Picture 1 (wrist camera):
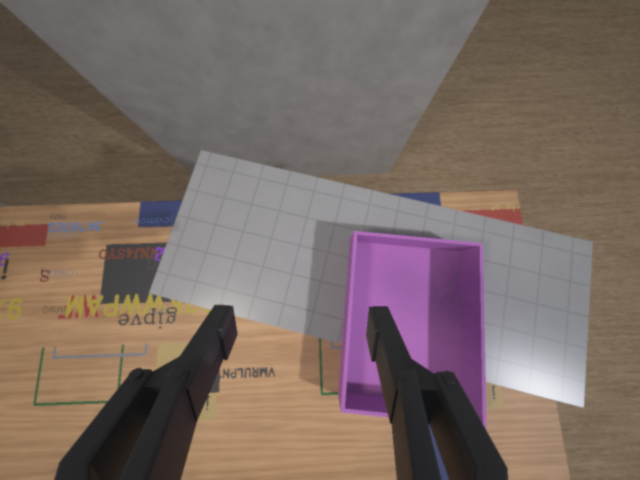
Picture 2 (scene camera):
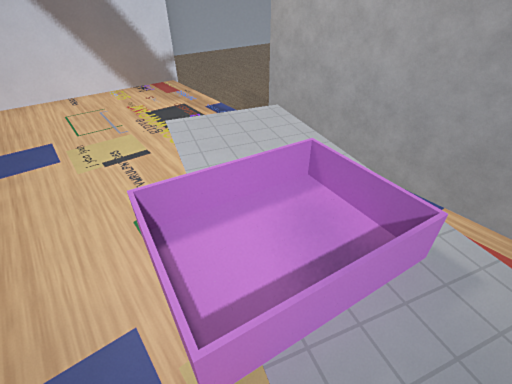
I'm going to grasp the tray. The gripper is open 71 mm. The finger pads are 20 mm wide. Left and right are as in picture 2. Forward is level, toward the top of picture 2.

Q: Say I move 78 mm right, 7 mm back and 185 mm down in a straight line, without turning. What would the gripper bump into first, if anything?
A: Nothing
